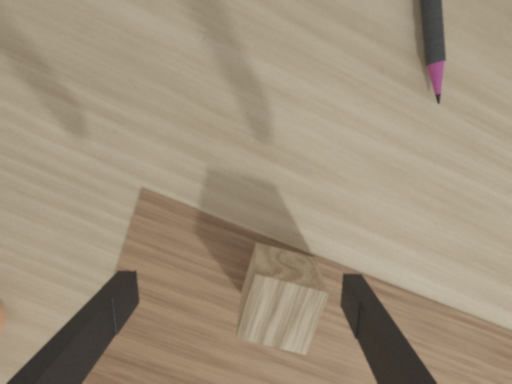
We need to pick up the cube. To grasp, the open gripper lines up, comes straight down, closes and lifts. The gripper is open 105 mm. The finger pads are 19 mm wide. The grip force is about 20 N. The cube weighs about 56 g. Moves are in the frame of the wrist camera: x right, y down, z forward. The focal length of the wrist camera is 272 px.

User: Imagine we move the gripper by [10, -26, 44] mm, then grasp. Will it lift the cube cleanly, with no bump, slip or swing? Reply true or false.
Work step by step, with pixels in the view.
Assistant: Open fingertips: [181, 225] and [336, 227]
Their height above the table: 14 mm
Way in: clear.
Between the pads: nothing. They close 8 mm to the side of it.
Answer: false
